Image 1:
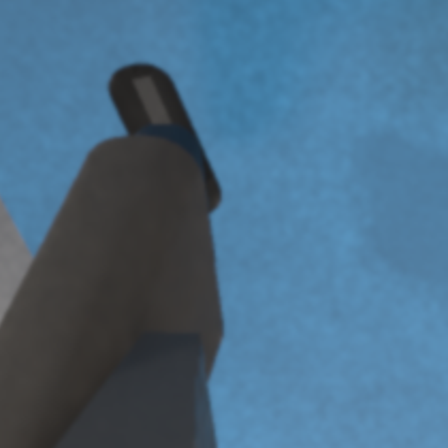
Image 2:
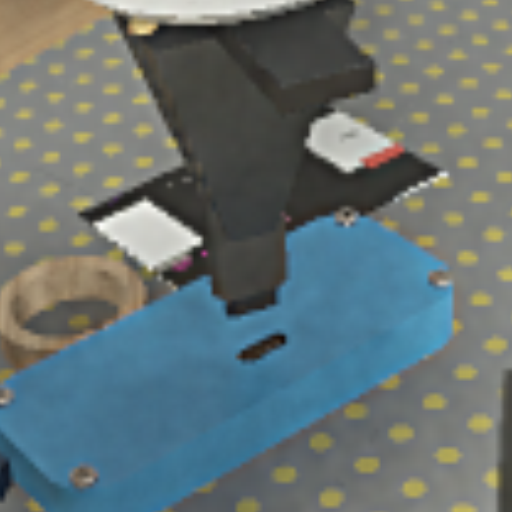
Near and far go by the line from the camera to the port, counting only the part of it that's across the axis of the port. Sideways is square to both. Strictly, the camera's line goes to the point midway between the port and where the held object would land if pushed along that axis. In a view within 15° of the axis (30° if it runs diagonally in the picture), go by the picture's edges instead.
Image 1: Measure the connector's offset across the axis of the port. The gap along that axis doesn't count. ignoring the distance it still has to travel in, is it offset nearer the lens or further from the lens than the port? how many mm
nearer the lens, 2 mm
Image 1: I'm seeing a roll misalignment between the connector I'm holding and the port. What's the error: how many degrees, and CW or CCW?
15° CW
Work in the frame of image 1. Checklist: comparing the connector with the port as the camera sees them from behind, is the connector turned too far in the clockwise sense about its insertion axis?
Yes
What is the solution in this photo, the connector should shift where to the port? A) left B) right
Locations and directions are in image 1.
A
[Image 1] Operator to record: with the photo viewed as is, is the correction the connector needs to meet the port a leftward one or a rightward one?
Leftward
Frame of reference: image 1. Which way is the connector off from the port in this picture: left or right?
right
